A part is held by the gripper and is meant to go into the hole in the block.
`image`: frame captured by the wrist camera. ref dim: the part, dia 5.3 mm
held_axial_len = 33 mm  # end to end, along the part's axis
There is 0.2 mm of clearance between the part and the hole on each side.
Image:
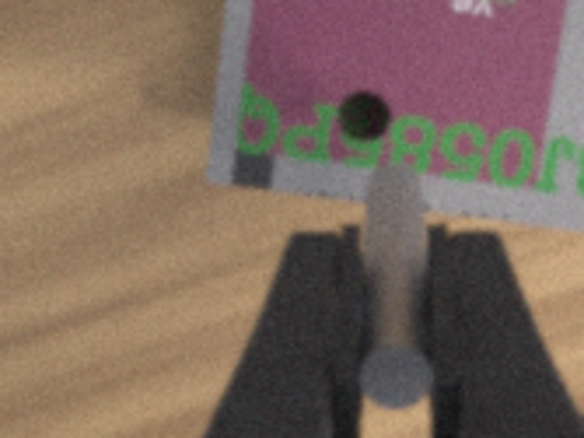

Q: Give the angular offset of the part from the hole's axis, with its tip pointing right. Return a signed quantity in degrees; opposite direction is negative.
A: -1

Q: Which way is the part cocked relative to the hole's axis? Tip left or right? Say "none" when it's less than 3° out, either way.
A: none

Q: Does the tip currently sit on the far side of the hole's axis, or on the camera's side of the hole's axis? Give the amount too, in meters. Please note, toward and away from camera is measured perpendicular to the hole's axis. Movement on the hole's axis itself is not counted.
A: camera's side, 0.0004 m

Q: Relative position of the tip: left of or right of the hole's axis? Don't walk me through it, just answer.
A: right

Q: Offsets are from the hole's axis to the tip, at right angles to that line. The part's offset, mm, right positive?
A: 3.3 mm

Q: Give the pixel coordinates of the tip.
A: (394,189)

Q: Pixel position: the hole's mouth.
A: (364,116)

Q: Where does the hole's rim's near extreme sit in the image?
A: (365,91)

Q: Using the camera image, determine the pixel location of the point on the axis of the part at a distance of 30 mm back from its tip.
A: (395,356)

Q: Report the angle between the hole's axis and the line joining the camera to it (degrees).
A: 22°

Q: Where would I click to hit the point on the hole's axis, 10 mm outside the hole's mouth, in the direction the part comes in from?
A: (361,154)

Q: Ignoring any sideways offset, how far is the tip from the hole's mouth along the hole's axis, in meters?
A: 0.0186 m

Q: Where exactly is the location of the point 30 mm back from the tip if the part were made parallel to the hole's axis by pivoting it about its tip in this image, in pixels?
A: (390,357)

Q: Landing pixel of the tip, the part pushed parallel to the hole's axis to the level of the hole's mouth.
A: (396,114)
